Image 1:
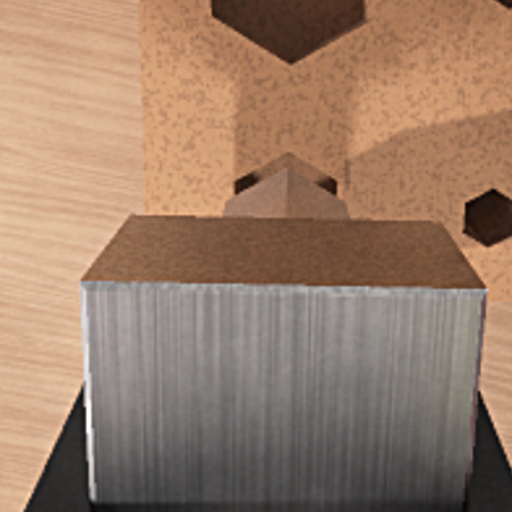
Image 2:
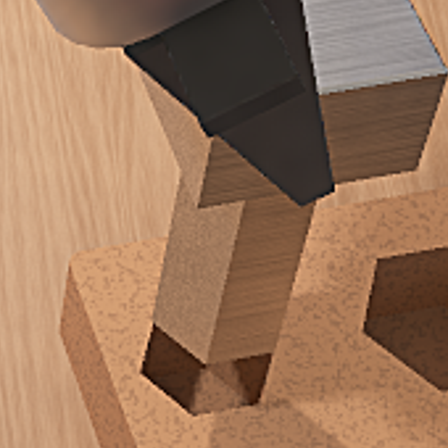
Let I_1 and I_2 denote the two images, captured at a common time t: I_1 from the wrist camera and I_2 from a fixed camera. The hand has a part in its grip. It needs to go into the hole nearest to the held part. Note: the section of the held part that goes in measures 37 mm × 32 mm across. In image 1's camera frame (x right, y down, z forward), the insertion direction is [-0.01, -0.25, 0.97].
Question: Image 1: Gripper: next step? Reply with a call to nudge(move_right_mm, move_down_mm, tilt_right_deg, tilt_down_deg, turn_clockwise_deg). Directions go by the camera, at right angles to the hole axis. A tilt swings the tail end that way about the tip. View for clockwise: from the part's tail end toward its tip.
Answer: nudge(0.2, 0.2, 0, 0, 0)
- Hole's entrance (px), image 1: (287, 213)
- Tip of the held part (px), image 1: (285, 234)
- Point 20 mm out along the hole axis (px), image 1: (286, 231)
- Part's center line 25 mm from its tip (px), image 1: (285, 263)
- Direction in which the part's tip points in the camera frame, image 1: [-0.01, -0.26, 0.97]
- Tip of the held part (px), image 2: (219, 308)
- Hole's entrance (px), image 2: (207, 360)
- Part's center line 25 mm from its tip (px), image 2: (233, 249)
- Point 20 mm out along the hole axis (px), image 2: (218, 315)
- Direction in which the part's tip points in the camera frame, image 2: [0.01, 0.62, 0.78]
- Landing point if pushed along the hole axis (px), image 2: (207, 359)
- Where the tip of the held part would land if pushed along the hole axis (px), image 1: (286, 213)
